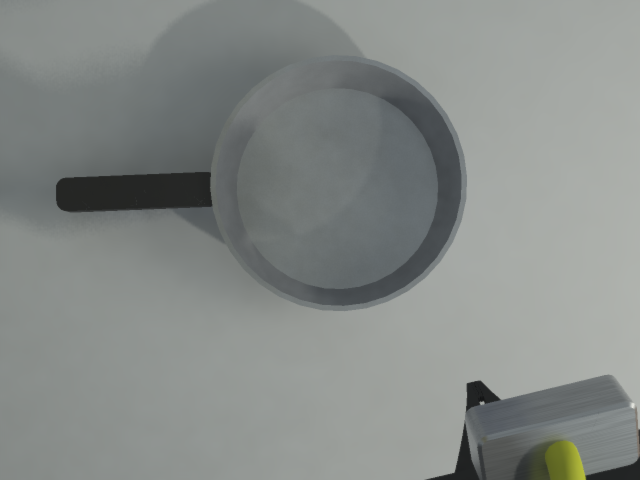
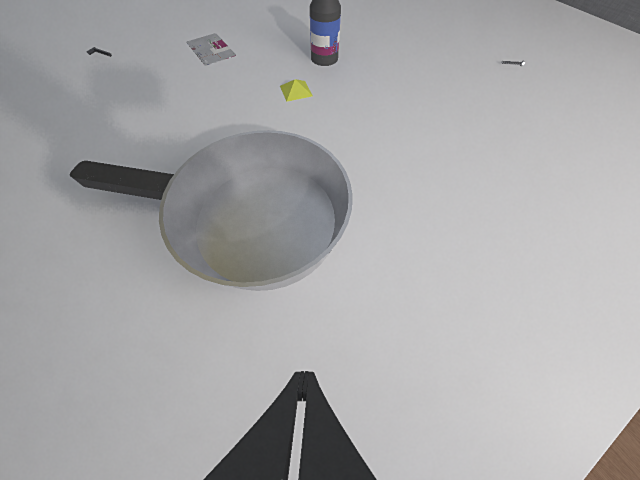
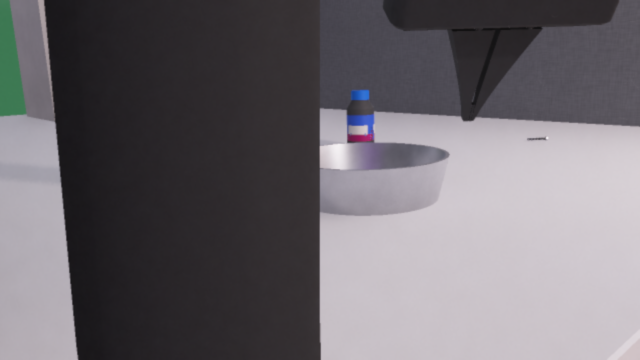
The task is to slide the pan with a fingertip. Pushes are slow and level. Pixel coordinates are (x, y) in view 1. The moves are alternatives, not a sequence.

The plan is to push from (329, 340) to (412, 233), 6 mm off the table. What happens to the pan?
It slides, and turns counterclockwise by about 25° (seen from above).

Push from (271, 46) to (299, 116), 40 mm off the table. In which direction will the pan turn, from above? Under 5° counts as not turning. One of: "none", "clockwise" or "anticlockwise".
none

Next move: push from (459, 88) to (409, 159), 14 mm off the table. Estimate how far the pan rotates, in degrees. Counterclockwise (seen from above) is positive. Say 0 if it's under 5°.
-18
